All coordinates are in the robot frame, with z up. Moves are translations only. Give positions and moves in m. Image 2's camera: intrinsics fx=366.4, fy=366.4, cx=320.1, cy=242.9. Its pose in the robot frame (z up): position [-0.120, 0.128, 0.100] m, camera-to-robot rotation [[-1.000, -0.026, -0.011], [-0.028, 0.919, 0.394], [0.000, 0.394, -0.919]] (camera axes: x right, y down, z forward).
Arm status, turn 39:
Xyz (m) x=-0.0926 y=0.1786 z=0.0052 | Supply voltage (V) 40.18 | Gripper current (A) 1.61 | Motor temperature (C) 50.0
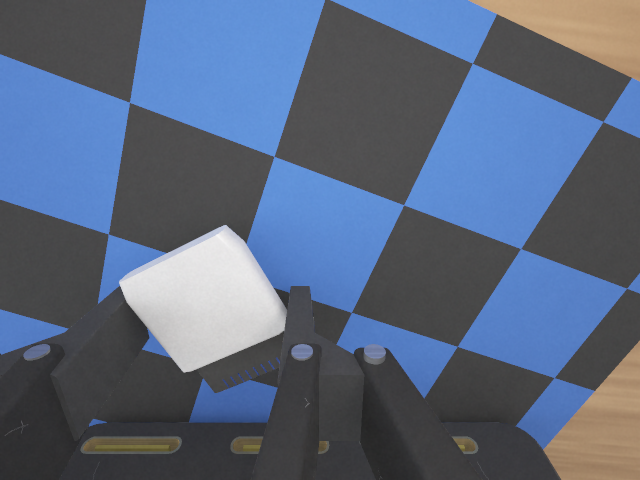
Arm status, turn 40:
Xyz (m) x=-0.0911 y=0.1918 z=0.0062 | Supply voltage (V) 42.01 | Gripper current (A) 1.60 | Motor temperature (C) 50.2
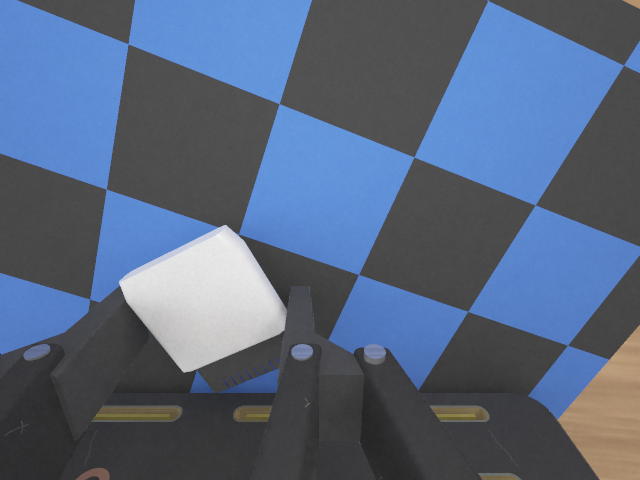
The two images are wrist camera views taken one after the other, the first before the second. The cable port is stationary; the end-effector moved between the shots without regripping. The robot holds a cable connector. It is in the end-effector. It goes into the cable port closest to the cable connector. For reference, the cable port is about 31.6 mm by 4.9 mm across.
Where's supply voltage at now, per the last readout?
42.01 V
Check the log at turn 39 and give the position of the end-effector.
x=-0.0926 y=0.1786 z=0.0052
